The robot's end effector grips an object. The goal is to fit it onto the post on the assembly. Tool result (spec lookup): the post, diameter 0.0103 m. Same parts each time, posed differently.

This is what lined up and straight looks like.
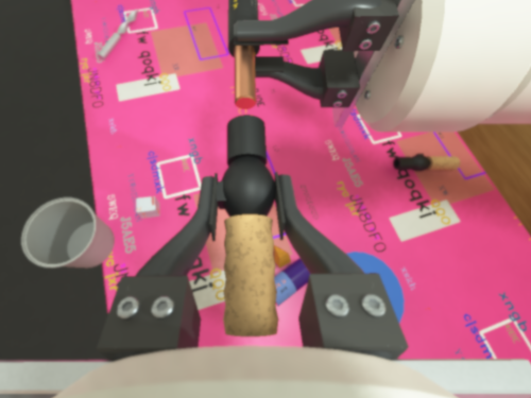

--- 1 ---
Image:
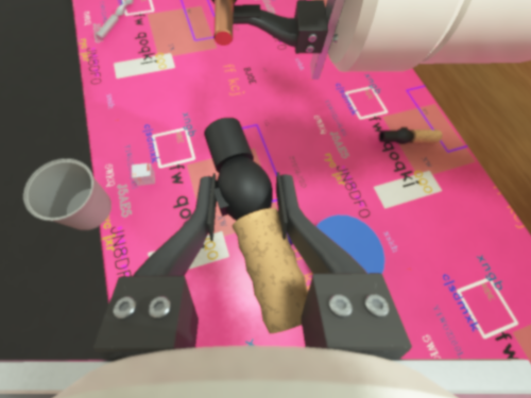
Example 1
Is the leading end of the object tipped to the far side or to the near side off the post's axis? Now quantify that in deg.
Far side, 3 degrees
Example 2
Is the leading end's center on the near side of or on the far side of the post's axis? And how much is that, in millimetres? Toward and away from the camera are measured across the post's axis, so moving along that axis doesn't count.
Near side, 0.1 mm
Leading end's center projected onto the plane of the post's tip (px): [223, 38]
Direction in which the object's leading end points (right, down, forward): [-0.31, -0.87, 0.39]

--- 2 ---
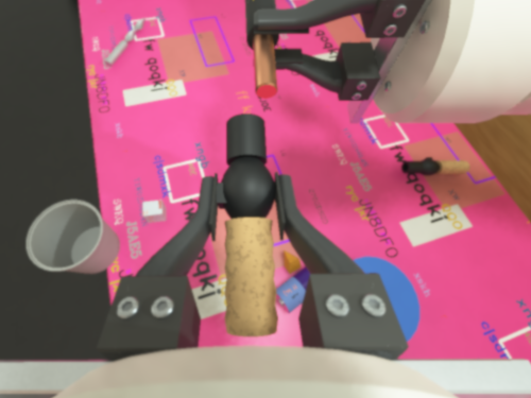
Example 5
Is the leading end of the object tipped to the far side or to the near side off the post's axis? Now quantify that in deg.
Near side, 7 degrees
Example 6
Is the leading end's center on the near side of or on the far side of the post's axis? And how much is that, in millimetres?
Far side, 2.3 mm
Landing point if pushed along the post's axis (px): [244, 96]
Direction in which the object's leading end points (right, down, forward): [-0.02, -0.95, 0.31]

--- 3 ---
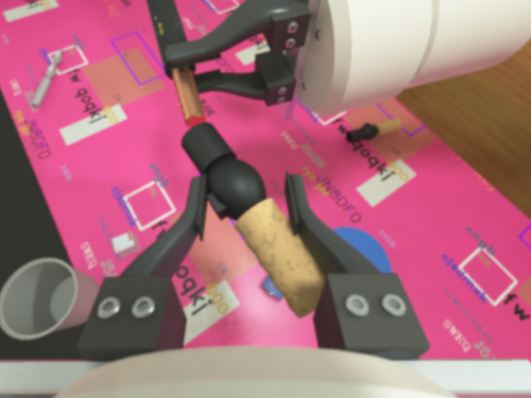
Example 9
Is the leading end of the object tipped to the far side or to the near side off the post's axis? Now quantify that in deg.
Far side, 1 degree
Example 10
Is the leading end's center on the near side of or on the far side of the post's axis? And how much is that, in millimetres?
Near side, 4.8 mm
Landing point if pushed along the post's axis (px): [192, 116]
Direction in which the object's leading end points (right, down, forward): [-0.56, -0.75, 0.36]

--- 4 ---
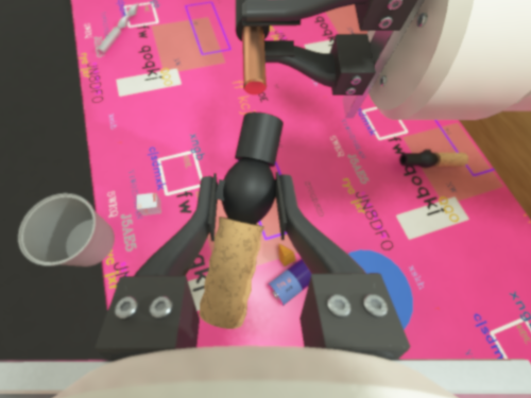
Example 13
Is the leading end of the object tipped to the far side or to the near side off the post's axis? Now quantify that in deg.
Near side, 15 degrees
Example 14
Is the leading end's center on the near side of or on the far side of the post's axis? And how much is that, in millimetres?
Far side, 2.4 mm
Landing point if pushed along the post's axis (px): [262, 91]
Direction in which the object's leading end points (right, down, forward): [0.21, -0.97, 0.10]

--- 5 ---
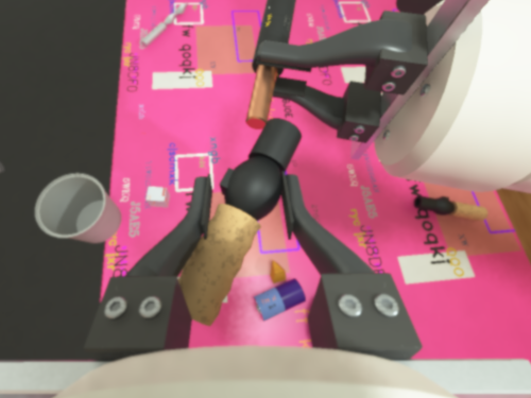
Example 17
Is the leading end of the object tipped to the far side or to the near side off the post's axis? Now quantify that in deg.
0 degrees
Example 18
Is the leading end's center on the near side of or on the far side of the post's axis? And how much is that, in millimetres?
Near side, 3.4 mm
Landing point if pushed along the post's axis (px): [284, 124]
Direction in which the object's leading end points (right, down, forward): [0.46, -0.82, 0.33]

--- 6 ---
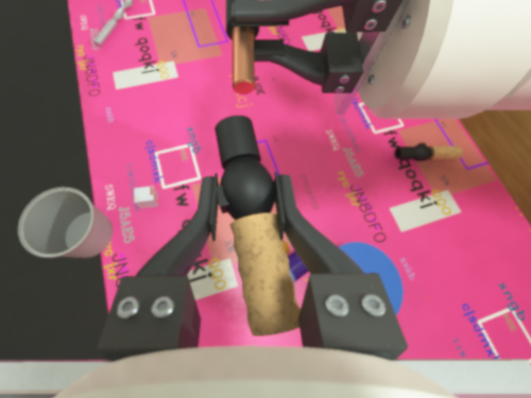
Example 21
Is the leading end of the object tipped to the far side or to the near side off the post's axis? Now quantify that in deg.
Far side, 1 degree
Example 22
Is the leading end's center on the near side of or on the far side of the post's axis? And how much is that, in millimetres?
Far side, 6.1 mm
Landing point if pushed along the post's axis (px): [233, 96]
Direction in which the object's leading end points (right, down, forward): [-0.19, -0.91, 0.36]

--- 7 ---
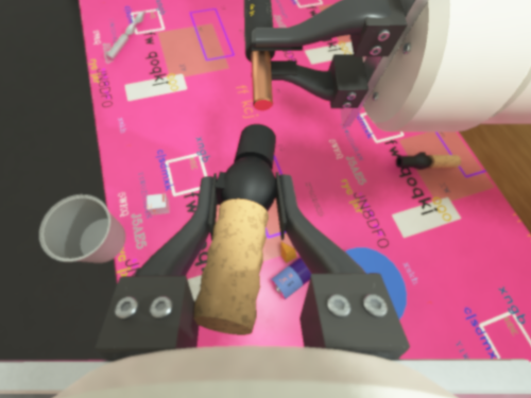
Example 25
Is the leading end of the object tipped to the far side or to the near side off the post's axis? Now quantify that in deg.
Far side, 19 degrees
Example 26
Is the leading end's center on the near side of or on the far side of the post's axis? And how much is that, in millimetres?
Near side, 0.5 mm
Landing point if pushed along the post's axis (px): [256, 105]
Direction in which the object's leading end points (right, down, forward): [0.17, -0.75, 0.64]
